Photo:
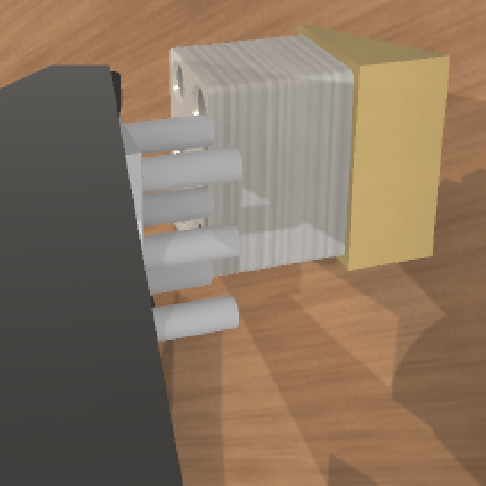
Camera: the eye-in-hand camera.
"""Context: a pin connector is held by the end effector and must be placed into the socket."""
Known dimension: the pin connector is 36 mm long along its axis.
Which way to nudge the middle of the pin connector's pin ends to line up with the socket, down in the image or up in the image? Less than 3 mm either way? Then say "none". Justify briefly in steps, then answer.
Leading end at (221, 219), socket at (188, 160)
Gap along the axis ≈ 1.3 mm
Pushed straight in, it lands at (229, 218)
Its miss has a component of 62.8 px down in the image
Scale that way ≈ 6.35 px/mm
Offset = 62.8 / 6.35 = 9.9 mm
=> up
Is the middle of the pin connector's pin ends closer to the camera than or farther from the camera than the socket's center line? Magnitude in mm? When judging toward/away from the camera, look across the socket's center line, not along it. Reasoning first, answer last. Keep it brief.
Leading end at (221, 219), socket at (188, 160)
Gap along the axis ≈ 1.3 mm
Pushed straight in, it lands at (229, 218)
Its miss has a component of 32.0 px closer to the camera
Scale that way ≈ 1.71 px/mm
Offset = 32.0 / 1.71 = 18.7 mm
=> 18.7 mm closer
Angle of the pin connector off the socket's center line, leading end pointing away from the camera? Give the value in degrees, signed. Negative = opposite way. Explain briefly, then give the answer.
If it were straight, the pin connector would be seen about 74° from end-on
It's seen about 73° from end-on
Its tail end leans 74 - 73 = 1° closer to the camera, so its leading end points farther from the camera
=> 1
